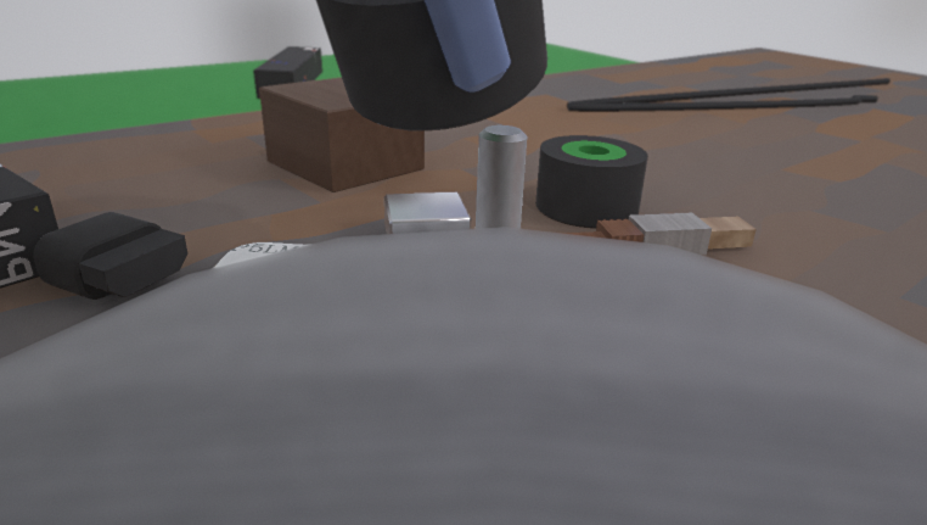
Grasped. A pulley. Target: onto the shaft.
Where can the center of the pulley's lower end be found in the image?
(447, 75)
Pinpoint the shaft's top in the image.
(503, 130)
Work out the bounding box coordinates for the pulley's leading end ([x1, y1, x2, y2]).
[349, 28, 547, 133]
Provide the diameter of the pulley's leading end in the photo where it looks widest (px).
201 px
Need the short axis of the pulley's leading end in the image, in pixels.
100 px
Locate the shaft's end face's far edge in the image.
(502, 125)
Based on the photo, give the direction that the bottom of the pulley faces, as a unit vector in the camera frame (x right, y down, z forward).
[0.14, 0.68, 0.72]
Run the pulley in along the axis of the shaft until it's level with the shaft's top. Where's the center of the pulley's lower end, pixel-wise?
(446, 135)
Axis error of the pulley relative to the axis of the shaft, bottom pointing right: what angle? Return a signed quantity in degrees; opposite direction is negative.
11
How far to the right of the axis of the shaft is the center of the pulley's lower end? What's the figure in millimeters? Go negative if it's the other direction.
-10.7
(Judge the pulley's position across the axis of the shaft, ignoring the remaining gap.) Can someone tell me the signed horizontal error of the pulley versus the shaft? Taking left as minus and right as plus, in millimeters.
-10.7 mm
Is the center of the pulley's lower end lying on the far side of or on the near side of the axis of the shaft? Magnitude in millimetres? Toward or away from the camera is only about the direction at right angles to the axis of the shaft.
Near side, 5.5 mm
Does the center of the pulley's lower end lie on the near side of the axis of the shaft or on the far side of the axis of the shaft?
Near side
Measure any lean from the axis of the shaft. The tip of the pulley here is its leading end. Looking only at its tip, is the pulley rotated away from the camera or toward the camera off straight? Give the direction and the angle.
Away from the camera, 18°
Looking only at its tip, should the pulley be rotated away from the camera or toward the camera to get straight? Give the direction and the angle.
Toward the camera, 18°
